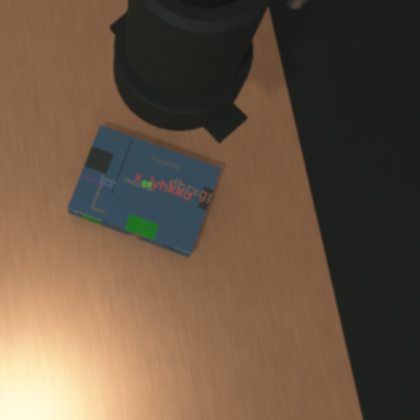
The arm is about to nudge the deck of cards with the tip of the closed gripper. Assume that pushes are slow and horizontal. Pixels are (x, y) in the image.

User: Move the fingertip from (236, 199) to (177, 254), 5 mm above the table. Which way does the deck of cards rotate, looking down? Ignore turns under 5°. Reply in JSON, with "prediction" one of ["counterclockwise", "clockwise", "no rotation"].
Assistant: {"prediction": "clockwise"}
